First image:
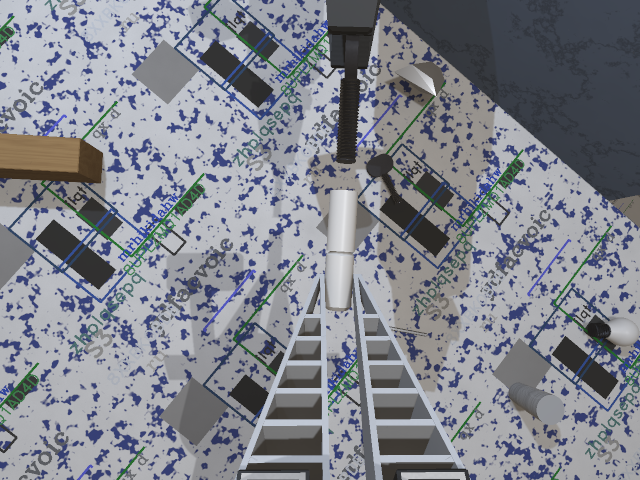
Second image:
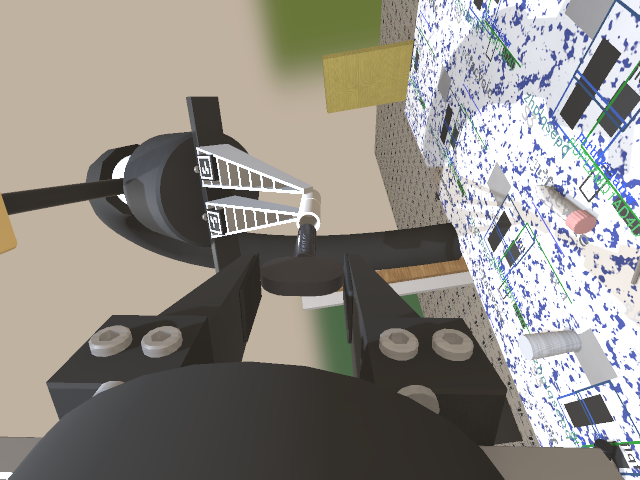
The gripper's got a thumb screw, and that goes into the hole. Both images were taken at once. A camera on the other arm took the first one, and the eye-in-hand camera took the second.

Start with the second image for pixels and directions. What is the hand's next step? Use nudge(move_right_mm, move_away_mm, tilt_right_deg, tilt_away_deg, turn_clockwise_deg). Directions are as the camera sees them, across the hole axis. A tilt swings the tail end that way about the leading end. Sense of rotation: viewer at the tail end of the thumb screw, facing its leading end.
nudge(0.0, 0.0, 0, 0, 0)
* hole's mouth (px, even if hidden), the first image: (344, 191)
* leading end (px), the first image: (345, 162)
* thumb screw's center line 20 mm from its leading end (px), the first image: (348, 110)
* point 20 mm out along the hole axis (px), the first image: (347, 139)
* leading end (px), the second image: (307, 231)
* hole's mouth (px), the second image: (308, 223)
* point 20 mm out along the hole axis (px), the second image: (306, 239)
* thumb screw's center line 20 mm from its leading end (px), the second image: (305, 250)
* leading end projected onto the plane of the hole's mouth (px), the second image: (308, 223)
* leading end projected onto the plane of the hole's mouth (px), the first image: (343, 191)
